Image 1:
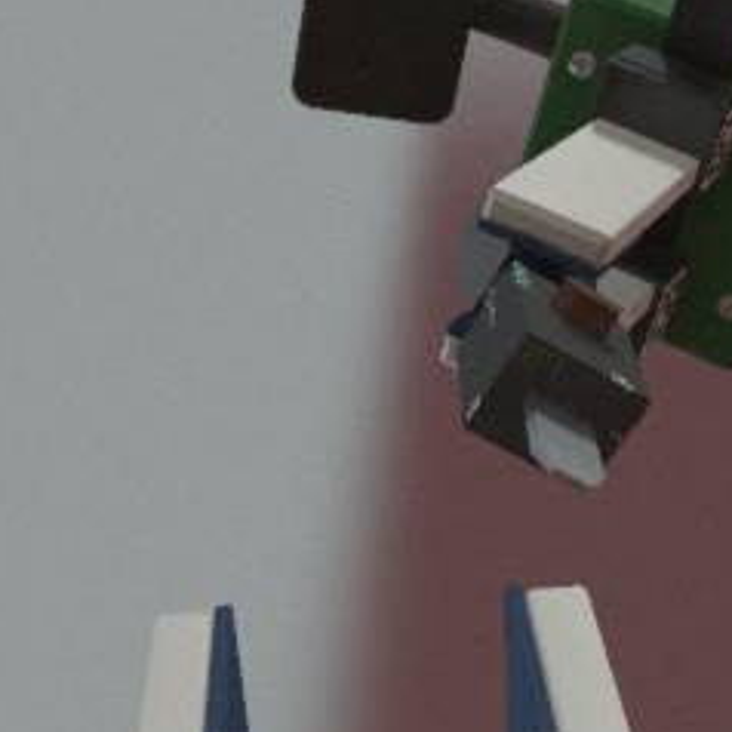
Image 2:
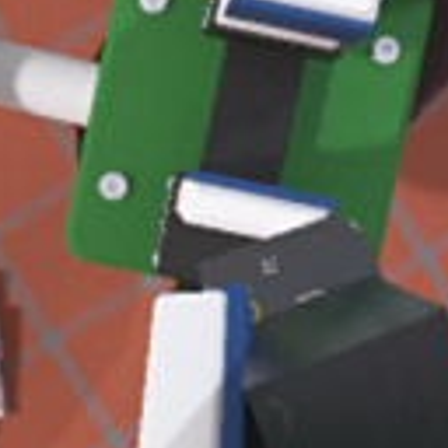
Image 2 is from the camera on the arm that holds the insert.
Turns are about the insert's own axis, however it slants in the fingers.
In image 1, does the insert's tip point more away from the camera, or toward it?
Toward
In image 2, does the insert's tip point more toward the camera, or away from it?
Away
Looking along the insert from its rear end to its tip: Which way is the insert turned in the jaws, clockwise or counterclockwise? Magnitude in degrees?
Counterclockwise, 17°
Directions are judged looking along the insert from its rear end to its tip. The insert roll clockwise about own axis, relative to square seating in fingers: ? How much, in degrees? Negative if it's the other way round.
-17
